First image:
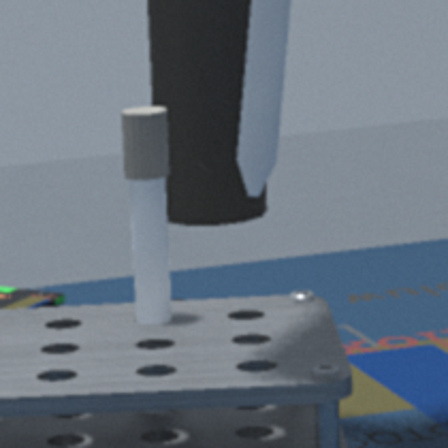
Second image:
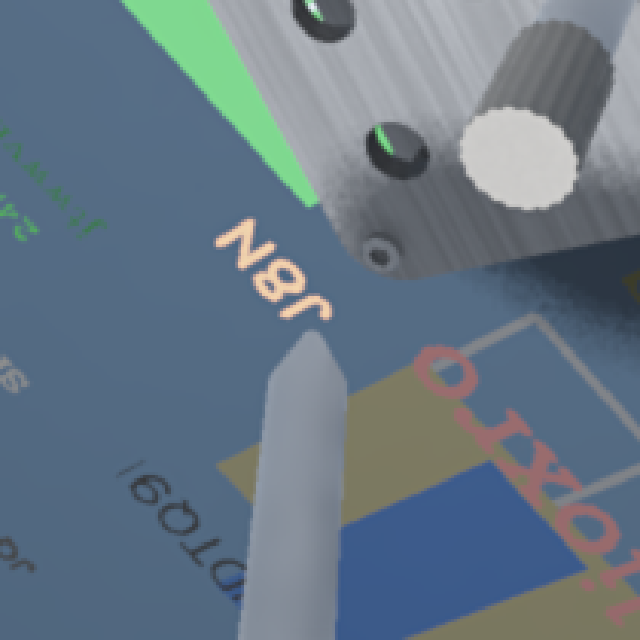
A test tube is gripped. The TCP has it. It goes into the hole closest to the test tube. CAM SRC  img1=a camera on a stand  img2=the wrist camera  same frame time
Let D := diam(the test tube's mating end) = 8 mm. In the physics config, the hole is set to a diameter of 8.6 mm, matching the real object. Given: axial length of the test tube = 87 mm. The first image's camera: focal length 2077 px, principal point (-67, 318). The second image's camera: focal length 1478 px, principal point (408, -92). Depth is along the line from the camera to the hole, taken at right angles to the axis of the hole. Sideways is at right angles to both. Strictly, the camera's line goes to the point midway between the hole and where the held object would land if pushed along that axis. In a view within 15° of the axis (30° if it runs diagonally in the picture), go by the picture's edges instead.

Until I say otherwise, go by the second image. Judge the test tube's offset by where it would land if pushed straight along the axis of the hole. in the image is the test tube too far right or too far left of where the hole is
too far right
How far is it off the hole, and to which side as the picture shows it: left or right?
2.4 mm to the right
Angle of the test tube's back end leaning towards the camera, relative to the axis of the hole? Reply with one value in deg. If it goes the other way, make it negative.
8
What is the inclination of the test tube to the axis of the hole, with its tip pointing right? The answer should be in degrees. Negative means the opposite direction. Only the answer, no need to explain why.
-17
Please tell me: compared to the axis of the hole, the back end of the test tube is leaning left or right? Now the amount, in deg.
Right, 17 degrees
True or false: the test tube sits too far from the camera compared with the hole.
False
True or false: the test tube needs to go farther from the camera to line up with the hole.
True
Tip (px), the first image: (253, 196)
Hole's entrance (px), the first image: (256, 366)
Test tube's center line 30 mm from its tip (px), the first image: (266, 51)
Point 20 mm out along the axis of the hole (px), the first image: (253, 272)
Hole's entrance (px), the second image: (396, 150)
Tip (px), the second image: (312, 338)
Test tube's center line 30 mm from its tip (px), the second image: (291, 576)
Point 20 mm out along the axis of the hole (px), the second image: (339, 247)
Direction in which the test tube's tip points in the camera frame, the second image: [0.00, -0.43, 0.90]
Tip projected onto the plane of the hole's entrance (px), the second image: (418, 151)
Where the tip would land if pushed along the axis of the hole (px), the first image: (260, 362)
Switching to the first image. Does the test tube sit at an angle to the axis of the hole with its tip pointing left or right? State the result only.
Left
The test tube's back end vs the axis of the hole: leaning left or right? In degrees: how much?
Right, 7 degrees
